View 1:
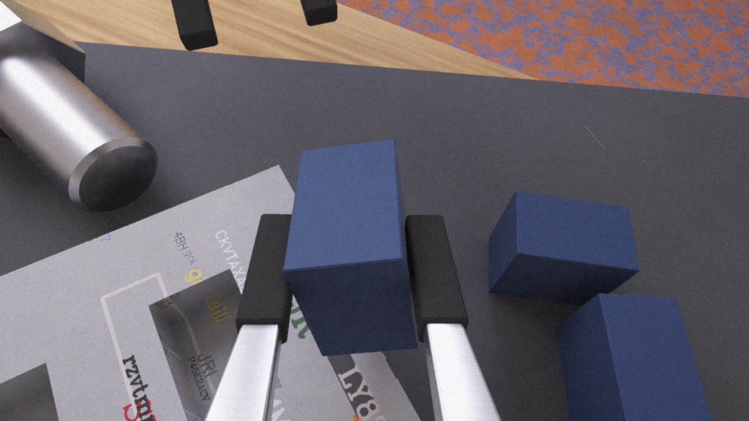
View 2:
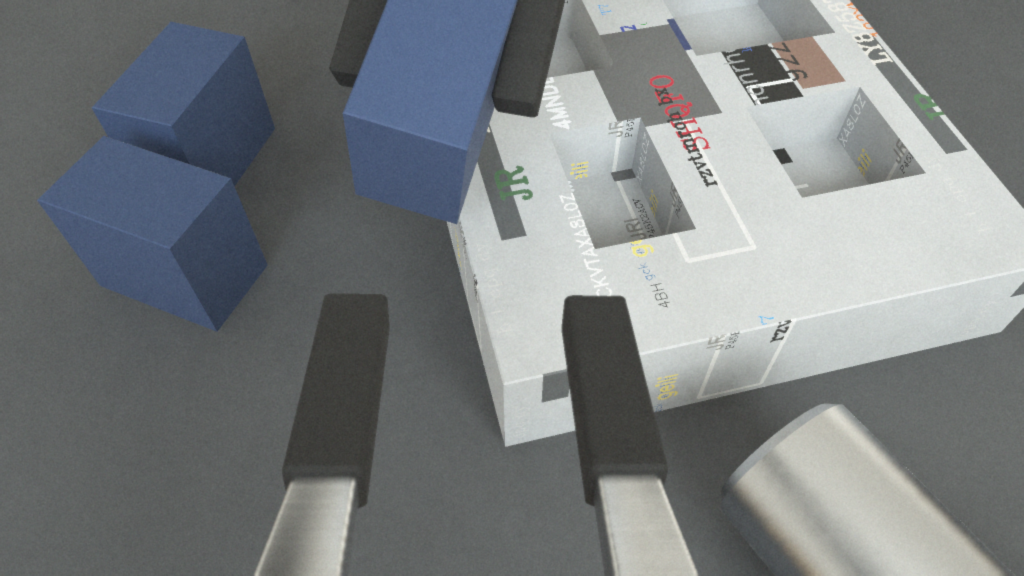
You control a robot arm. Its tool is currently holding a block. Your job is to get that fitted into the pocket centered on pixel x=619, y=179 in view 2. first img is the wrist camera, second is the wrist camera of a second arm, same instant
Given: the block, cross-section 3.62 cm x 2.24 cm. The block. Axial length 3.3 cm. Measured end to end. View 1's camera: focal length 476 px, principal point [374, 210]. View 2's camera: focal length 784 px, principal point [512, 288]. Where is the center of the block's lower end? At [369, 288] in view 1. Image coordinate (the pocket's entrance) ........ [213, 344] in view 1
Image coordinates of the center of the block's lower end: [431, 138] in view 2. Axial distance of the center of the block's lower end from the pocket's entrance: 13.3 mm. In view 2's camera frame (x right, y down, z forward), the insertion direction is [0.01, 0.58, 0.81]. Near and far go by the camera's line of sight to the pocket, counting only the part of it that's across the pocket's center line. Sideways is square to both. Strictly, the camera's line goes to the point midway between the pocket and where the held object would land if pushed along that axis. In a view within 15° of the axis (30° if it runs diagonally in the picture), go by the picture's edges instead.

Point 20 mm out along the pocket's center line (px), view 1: [192, 322]
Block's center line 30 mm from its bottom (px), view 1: [348, 208]
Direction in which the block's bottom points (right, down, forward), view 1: [0.15, 0.69, 0.70]
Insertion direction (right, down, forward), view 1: [-0.05, 0.50, 0.86]
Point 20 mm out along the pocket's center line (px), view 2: [629, 113]
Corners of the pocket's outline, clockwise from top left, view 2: [549, 133], [640, 117], [696, 229], [594, 249]
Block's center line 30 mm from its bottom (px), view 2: [434, 58]
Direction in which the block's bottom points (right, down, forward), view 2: [-0.12, 0.32, 0.94]
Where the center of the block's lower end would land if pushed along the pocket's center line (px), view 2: [436, 180]
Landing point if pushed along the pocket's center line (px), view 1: [367, 305]
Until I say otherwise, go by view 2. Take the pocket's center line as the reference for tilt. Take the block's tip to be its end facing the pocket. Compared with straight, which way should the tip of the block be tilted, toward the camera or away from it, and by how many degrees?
Toward the camera, 17°
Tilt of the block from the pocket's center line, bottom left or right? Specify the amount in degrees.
Left, 8°
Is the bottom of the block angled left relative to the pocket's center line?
Yes
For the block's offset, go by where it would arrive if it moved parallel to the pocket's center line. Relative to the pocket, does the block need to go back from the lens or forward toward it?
Back from the lens, 1 mm.
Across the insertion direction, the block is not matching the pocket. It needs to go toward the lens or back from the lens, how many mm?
Back from the lens, 1 mm.
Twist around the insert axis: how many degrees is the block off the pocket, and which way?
28°, clockwise
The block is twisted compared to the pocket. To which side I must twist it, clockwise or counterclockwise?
Counterclockwise
